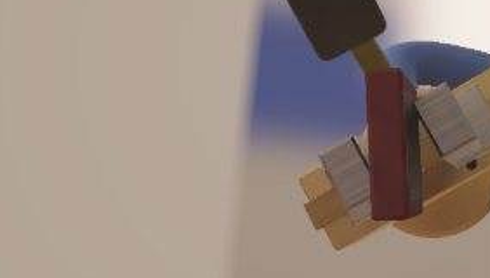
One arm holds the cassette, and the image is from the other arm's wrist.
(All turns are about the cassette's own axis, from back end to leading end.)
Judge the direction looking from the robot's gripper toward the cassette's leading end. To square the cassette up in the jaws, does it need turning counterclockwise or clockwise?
Clockwise

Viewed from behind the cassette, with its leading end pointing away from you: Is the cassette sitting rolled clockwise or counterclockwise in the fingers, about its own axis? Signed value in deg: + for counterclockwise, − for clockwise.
26

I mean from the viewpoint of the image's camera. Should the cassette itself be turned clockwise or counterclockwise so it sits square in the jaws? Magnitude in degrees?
Counterclockwise, 26°

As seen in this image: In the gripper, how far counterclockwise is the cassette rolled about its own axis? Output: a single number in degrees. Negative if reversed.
-26
